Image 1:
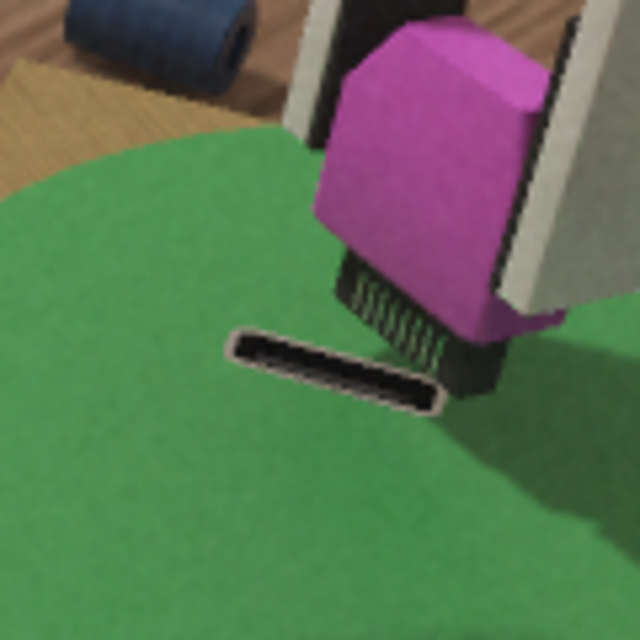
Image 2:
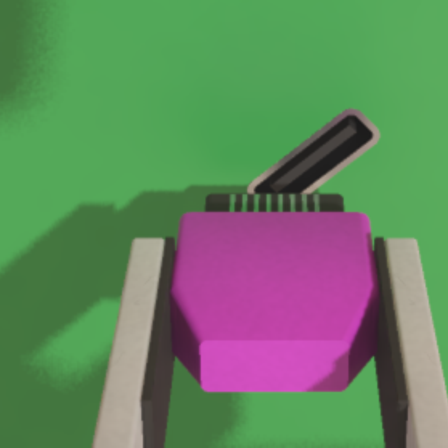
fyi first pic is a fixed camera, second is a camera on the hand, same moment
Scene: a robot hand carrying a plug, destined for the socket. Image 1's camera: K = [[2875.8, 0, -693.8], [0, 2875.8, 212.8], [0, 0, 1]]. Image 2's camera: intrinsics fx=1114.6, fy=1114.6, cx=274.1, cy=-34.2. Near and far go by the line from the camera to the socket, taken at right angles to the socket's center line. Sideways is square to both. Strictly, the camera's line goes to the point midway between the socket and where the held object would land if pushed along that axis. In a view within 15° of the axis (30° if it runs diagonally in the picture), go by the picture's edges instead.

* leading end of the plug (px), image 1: (411, 342)
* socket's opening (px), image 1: (334, 371)
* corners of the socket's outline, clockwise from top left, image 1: (241, 330), (439, 385), (430, 413), (230, 357)
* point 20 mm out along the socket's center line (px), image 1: (391, 161)
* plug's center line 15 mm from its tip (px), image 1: (457, 181)
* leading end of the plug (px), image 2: (274, 207)
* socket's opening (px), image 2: (312, 163)
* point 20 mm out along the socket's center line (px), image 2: (317, 269)
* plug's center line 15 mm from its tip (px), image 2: (274, 293)
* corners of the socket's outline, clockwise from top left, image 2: (250, 189), (352, 111), (376, 135), (275, 212)
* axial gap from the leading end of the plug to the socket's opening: 5.2 mm
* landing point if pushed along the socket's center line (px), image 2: (275, 182)
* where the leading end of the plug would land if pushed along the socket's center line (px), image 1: (396, 395)
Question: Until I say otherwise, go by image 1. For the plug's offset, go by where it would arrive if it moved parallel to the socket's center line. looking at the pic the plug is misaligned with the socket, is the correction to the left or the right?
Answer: to the left
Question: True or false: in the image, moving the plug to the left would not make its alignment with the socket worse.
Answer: True
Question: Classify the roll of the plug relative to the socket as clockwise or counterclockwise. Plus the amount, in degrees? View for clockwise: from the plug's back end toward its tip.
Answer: clockwise, 42°
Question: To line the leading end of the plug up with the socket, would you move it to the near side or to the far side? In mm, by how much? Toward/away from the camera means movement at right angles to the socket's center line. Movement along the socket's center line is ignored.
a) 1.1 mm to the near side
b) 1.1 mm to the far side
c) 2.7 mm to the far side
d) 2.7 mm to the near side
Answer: b
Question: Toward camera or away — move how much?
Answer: 1.1 mm away from the camera.
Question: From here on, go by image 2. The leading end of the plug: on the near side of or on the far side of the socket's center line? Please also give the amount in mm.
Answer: far side, 2.6 mm
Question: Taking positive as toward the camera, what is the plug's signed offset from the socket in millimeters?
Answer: -2.6 mm
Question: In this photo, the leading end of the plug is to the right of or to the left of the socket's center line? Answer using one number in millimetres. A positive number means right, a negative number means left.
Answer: -4.5
